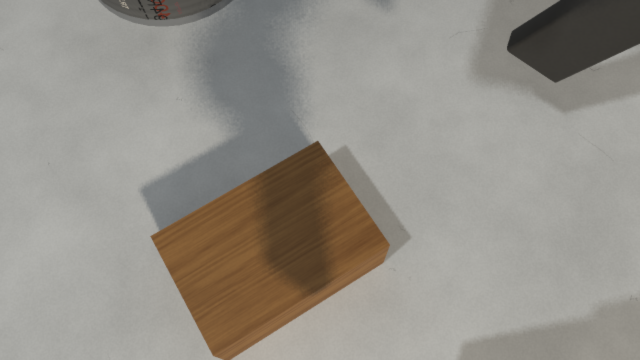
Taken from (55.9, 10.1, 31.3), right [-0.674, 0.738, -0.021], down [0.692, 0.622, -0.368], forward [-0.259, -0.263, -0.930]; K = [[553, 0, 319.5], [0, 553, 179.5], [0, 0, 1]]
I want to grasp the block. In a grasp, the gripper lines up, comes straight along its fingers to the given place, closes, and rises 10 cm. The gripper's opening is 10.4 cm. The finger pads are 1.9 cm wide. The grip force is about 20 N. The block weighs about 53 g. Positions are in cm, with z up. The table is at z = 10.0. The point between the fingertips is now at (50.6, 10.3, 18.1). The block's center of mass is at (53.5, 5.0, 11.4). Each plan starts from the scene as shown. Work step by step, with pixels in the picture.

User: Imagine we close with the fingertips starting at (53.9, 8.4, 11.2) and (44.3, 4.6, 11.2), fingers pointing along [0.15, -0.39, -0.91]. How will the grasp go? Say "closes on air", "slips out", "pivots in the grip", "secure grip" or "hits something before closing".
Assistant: Open fingertips: (334, 322) and (421, 84)
Their height above the table: 1.2 cm
Way in: clear.
The fingers overlap it by 1.8 cm from their tips.
They meet a corner or a slope.
That's too steep for friction to hold.
Answer: slips out

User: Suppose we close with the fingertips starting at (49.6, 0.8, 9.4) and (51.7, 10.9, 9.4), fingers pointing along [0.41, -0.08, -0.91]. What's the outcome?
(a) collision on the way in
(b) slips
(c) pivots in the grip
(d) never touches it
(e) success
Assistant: Open fingertips: (270, 133) and (422, 329)
Their height above the table: -0.6 cm
Way in: a finger hits the table at (461, 321).
Answer: a
